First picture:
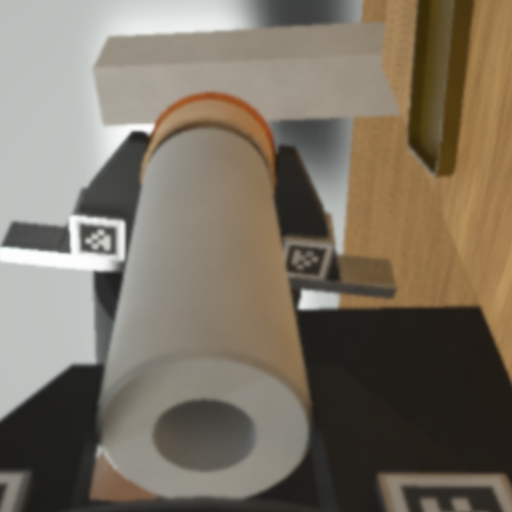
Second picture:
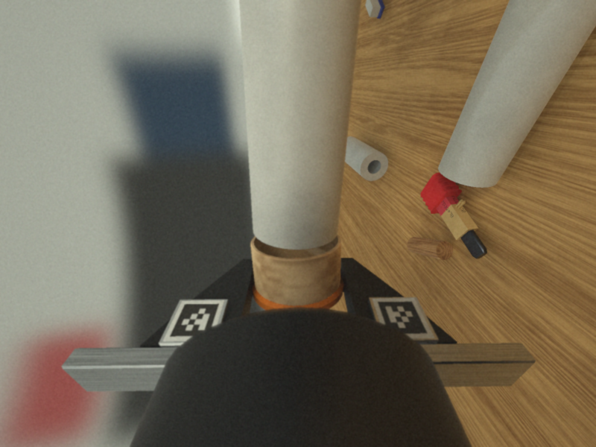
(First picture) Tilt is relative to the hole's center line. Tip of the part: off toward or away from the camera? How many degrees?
Toward, 5°
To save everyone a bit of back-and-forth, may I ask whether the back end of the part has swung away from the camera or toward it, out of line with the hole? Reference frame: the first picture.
Away
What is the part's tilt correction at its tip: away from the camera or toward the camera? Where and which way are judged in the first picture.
The tip needs 5° away from the camera.
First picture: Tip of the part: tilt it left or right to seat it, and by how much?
Right by 3°
